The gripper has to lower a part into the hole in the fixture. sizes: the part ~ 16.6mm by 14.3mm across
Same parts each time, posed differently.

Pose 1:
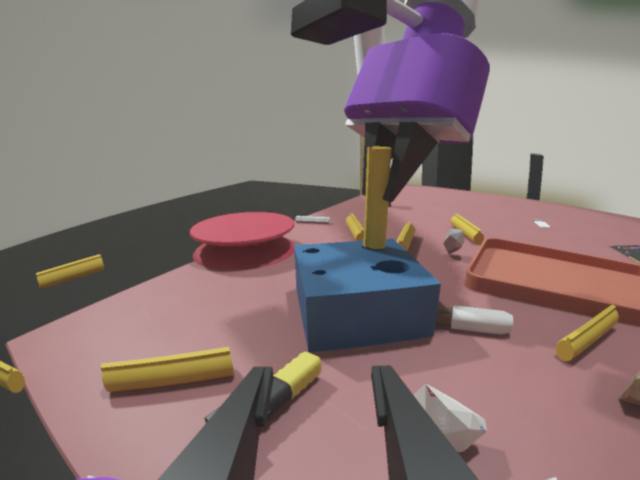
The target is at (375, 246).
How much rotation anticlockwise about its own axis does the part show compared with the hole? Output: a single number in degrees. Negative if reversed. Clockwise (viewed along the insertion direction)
3
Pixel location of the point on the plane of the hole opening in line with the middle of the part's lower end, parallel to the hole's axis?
(375, 247)

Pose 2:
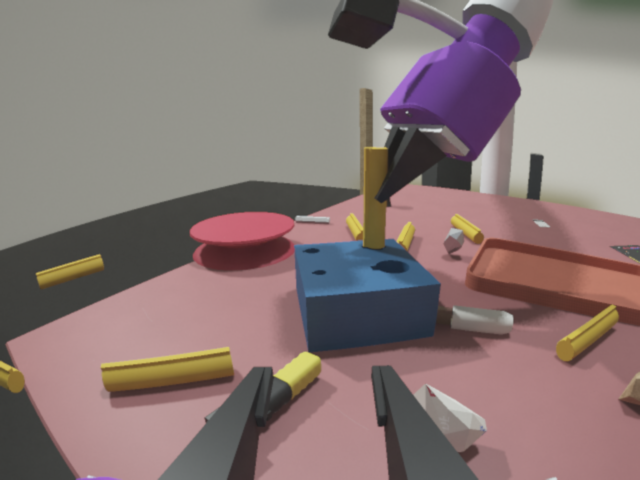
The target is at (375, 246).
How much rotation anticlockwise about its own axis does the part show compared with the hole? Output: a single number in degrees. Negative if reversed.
0
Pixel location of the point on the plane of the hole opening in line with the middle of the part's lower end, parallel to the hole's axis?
(375, 246)

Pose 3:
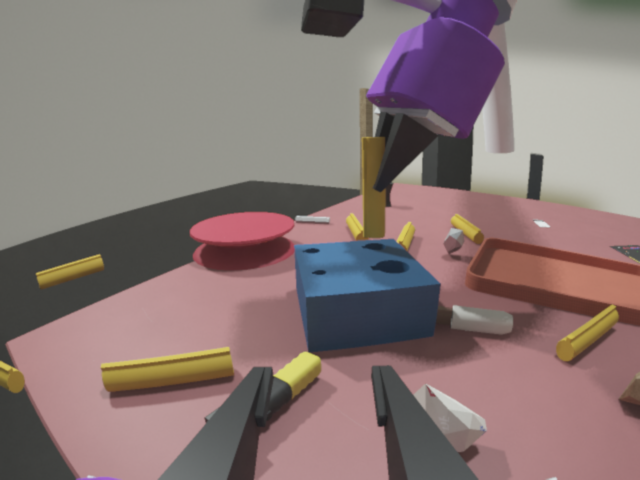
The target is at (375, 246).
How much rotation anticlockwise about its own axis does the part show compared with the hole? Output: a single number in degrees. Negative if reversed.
0
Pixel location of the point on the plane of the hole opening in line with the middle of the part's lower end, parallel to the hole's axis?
(375, 246)

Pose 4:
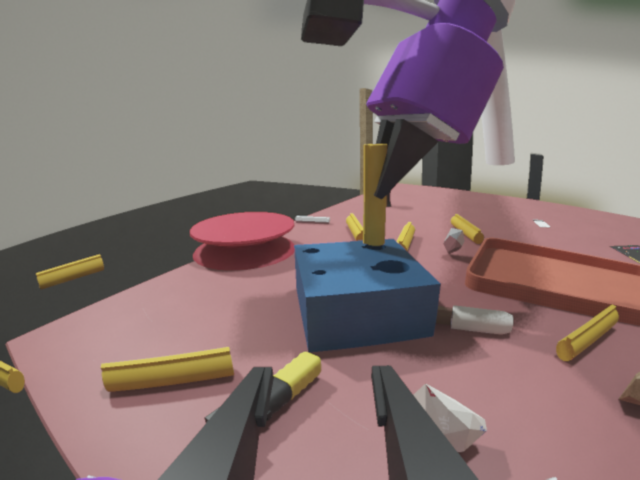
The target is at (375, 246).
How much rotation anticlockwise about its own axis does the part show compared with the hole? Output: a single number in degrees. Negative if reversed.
0
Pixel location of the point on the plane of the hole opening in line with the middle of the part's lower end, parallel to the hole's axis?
(375, 246)

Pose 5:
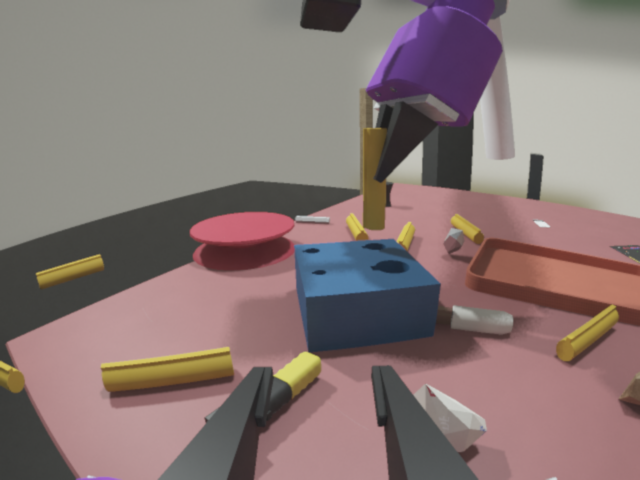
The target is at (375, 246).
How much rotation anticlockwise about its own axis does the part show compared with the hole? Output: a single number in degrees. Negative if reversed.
-11
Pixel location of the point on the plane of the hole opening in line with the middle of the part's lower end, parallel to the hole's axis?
(374, 246)

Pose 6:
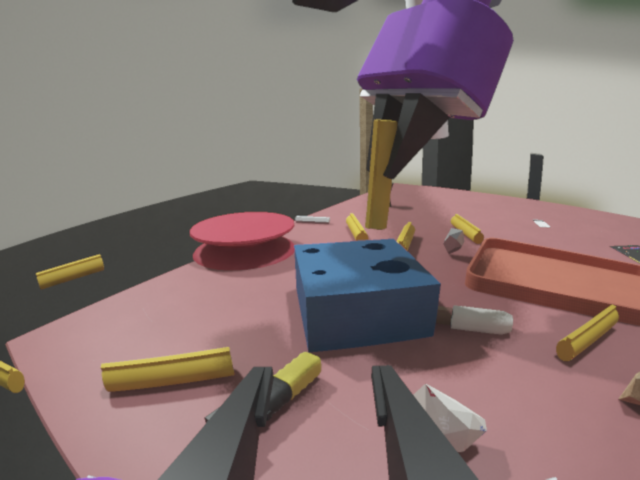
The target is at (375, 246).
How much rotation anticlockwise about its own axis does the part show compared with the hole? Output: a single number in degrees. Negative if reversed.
25
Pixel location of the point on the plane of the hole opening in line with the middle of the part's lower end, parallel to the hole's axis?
(375, 253)

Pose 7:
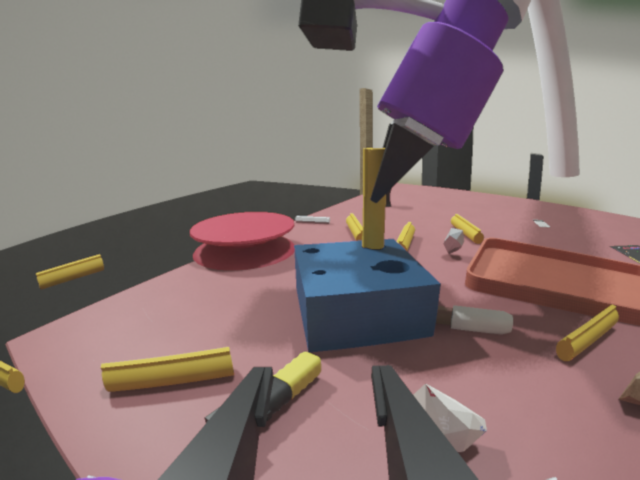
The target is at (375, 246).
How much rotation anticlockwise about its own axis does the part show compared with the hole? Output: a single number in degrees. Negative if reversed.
0
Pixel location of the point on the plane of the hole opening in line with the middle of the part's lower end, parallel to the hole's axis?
(374, 246)

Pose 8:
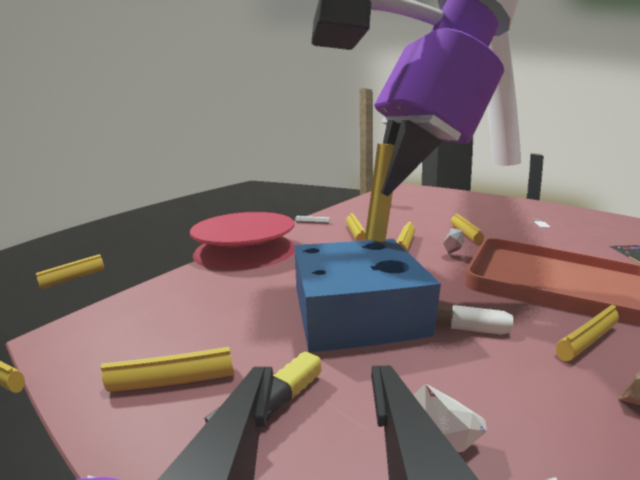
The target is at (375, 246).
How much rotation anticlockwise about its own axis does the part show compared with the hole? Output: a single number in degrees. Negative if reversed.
-17
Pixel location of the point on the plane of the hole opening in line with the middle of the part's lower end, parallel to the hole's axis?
(376, 242)
